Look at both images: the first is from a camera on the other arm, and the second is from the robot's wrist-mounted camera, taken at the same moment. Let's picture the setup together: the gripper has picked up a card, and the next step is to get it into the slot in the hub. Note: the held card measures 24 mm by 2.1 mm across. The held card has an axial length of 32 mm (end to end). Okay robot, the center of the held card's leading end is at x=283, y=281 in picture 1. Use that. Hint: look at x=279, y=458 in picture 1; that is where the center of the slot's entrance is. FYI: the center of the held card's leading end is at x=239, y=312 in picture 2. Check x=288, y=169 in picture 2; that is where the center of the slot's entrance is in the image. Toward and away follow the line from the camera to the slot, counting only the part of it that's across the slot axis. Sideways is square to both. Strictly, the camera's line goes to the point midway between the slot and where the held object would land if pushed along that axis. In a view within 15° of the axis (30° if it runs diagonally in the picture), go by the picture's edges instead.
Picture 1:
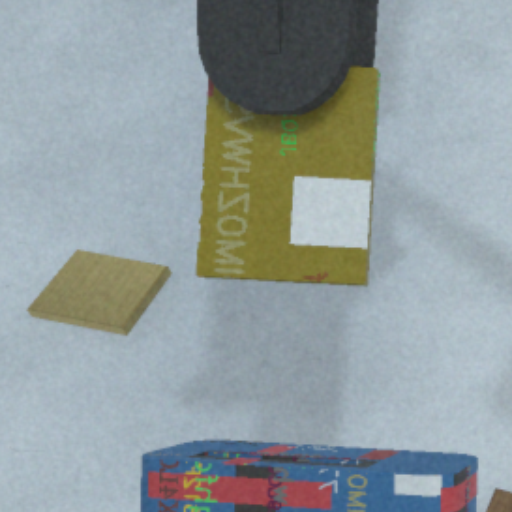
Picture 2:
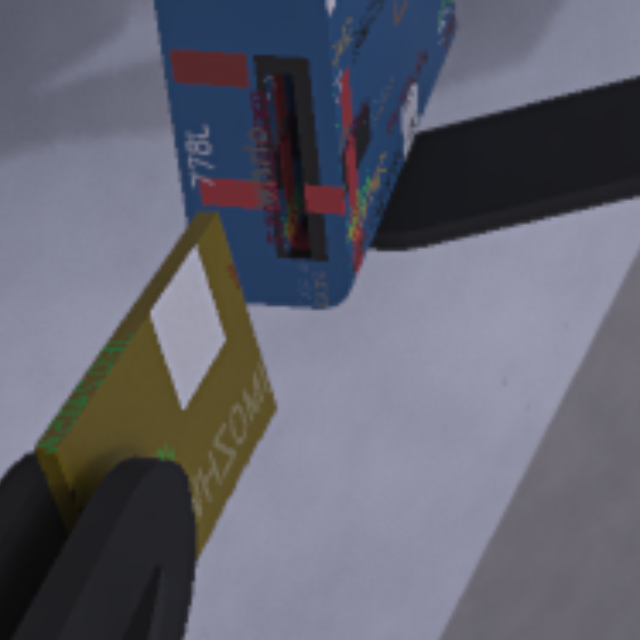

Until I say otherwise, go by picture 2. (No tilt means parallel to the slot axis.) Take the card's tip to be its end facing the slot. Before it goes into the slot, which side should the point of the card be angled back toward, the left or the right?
It should be angled back toward the left.

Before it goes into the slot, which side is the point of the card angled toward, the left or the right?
It's angled toward the right.

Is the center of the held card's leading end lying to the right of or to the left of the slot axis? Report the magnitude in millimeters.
Right, 2.1 mm

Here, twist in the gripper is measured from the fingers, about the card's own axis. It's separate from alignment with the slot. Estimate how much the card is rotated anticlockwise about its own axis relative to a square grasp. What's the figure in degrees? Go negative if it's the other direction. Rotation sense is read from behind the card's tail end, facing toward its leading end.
8.5

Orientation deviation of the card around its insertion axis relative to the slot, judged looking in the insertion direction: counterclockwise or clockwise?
counterclockwise

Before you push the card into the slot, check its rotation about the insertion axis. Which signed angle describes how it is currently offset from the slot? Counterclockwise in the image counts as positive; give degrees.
+8.5°

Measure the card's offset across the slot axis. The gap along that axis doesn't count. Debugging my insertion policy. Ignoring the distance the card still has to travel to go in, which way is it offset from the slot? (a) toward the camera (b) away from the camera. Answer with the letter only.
a

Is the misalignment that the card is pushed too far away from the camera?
No
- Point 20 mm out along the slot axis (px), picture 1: x=283, y=324
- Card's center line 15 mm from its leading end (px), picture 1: x=289, y=179
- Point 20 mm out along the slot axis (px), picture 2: x=232, y=279
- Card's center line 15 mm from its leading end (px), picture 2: x=176, y=417
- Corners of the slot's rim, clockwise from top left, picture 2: x=264, y=73, x=292, y=74, x=311, y=259, x=285, y=258
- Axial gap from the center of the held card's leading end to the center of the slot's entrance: 26.4 mm
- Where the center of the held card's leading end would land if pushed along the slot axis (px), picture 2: x=313, y=163
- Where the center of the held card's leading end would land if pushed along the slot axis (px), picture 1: x=277, y=461
